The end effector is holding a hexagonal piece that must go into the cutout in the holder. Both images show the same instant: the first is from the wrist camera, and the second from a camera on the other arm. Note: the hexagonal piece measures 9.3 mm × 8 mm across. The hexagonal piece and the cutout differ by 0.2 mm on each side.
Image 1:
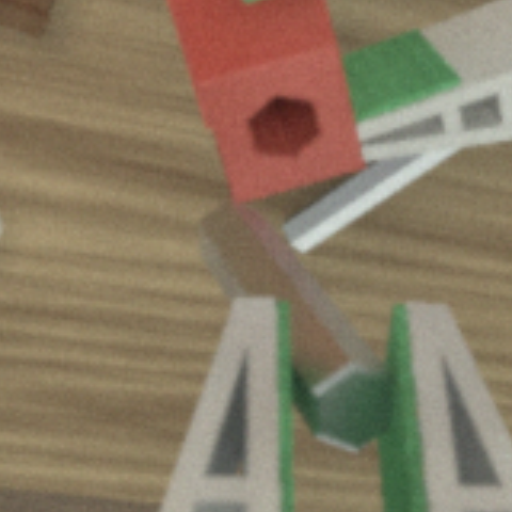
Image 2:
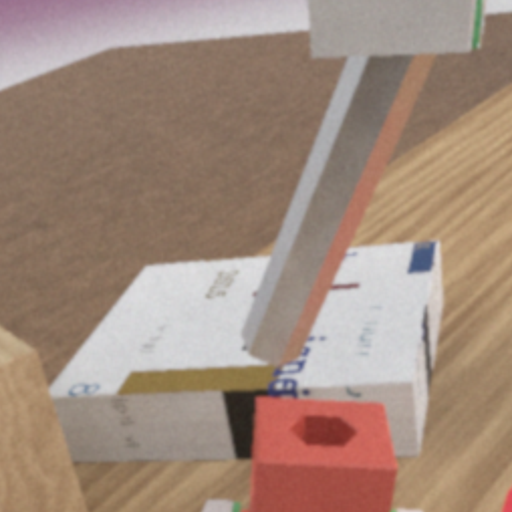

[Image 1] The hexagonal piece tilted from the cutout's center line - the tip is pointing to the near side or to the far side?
Far side
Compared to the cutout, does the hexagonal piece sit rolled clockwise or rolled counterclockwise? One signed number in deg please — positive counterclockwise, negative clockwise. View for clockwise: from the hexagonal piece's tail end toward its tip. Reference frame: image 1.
-13
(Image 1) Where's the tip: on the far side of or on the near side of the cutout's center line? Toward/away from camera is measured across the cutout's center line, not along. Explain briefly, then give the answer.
Image 1: tip at (229, 233), cutout at (284, 128)
Image 2: tip at (268, 348), cutout at (323, 429)
Let g be the gap along the axis, d the offset away from image 1's camera, and s the offset to the right in image 1
s ≈ -9.9 mm
In image 1 it looks 10.4 mm out along the axis: 0.54 g + 0.84 d + 0.04 s = 10.4
In image 2 it looks 10.8 mm out along the axis: 0.86 g - 0.05 d - 0.51 s = 10.8
Solving: g = 7.2 mm, d = 8.2 mm
Answer: Far side
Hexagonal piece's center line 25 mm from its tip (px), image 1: (278, 301)
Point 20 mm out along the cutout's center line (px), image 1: (312, 218)
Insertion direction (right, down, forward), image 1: [-0.09, -0.60, 0.79]
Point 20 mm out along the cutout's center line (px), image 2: (338, 297)
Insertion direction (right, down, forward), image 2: [-0.02, 0.82, 0.56]
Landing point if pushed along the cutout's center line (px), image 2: (265, 391)
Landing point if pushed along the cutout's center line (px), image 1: (222, 201)
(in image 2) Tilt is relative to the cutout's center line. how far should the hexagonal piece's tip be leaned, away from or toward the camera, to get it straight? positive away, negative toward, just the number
-8°
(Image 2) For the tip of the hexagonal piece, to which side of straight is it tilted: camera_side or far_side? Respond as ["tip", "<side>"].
["tip", "far_side"]
